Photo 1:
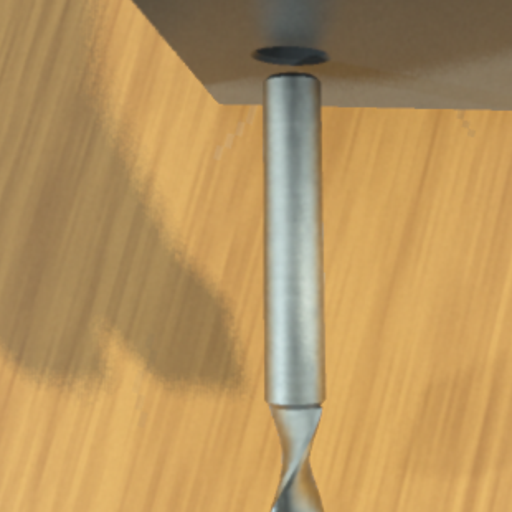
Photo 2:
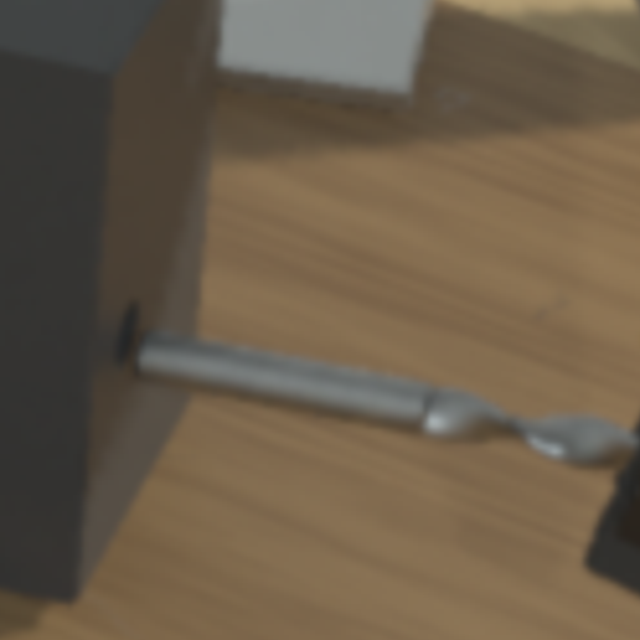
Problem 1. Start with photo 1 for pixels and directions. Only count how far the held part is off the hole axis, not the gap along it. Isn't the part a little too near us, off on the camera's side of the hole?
No
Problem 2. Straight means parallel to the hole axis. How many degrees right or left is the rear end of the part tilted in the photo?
3° right.
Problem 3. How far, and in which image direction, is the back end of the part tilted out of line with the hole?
3° to the right
